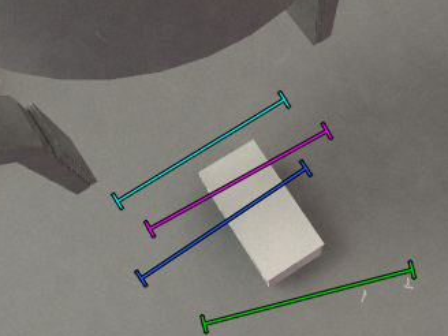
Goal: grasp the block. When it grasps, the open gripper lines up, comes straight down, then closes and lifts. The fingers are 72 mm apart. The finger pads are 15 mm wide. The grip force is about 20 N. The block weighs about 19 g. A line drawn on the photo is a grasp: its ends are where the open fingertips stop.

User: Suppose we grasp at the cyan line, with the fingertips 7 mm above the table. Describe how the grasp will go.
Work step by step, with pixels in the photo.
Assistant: Open fingertips: [117, 201] and [284, 99]
Way in: clear.
Between the pads: nothing. They close 4 mm to the side of it.
Answer: The fingers miss it, and close on air.
